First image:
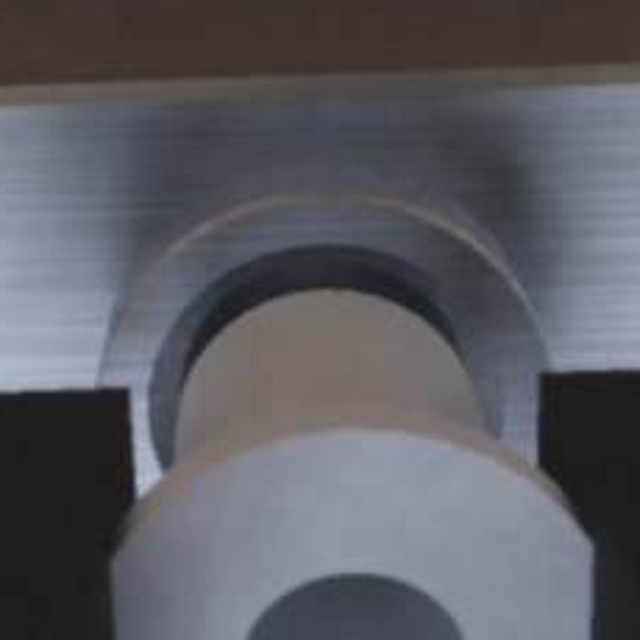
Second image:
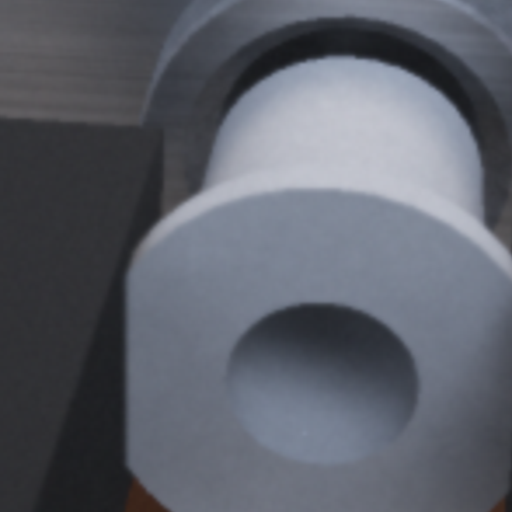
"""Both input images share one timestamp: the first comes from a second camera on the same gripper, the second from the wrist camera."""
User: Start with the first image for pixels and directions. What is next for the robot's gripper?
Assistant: It's lined up and straight, so guide it straight in.
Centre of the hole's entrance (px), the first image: [326, 410]
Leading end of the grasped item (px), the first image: [327, 427]
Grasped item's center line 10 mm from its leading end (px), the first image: [339, 539]
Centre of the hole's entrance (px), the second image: [346, 164]
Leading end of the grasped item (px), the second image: [345, 179]
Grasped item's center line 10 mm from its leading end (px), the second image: [334, 277]
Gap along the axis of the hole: 1.8 mm
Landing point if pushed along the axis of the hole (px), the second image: [347, 164]
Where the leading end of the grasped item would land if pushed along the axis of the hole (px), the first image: [325, 410]
